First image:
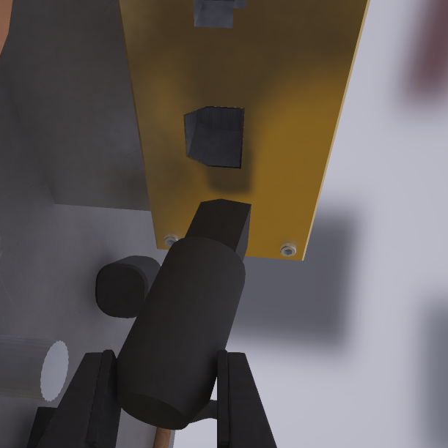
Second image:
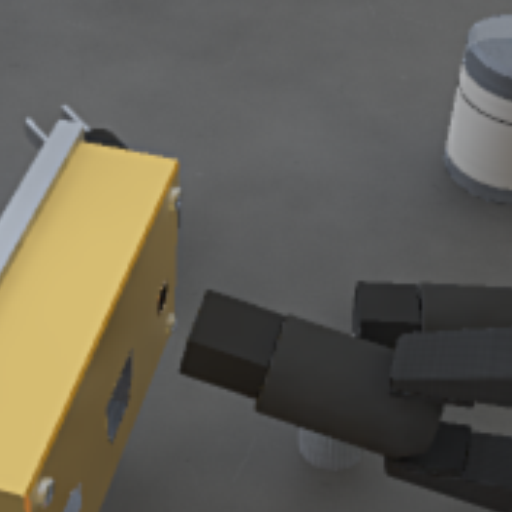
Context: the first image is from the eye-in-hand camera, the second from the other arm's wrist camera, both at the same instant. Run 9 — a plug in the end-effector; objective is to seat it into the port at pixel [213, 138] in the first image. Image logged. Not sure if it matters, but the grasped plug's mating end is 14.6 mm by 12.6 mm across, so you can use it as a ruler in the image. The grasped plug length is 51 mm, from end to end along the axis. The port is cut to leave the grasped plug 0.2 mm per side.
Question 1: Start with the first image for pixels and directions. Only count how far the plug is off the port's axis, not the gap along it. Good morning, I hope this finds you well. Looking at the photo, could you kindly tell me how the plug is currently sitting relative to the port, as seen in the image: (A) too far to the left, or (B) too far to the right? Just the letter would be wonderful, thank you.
B
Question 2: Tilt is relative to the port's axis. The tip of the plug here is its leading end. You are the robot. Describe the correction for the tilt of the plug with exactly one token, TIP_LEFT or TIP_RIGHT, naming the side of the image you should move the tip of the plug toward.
TIP_LEFT
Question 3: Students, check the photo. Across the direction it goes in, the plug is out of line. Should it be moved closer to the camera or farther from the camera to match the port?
Closer
